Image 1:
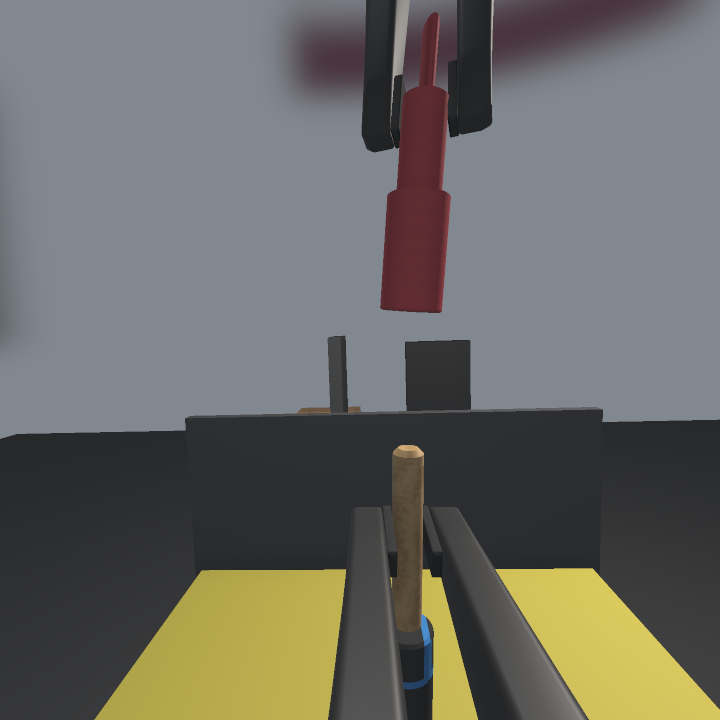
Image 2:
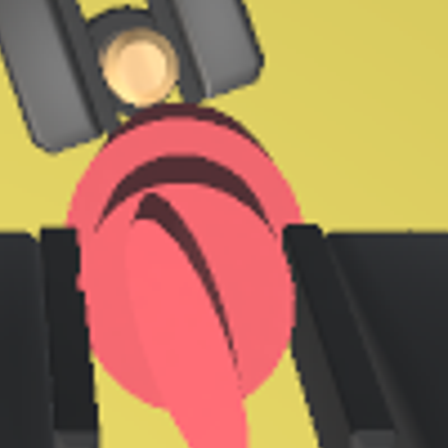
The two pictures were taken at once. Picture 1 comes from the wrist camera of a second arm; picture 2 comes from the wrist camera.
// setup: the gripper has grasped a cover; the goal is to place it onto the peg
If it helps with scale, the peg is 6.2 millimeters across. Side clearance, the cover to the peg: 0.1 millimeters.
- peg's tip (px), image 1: [408, 447]
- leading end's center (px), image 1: [410, 311]
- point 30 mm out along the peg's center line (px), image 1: [409, 295]
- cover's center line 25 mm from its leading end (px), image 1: [419, 190]
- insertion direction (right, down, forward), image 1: [0.00, 1.00, 0.08]
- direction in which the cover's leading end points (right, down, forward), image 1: [-0.06, 0.99, 0.10]
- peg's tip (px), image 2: [141, 66]
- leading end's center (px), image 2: [184, 203]
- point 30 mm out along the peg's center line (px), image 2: [159, 75]
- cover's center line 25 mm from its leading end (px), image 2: [184, 248]
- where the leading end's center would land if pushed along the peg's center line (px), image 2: [163, 172]
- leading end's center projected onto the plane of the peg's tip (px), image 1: [409, 436]
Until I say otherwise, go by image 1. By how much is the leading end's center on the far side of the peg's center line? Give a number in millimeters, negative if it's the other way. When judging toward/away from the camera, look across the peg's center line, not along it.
8.5
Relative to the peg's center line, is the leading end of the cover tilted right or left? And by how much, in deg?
3° left
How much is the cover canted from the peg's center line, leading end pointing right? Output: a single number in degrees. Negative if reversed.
-3
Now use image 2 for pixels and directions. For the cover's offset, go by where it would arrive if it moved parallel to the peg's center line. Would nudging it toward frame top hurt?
No
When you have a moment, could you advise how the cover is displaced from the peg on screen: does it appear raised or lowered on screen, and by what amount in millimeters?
Lowered, 8.4 mm
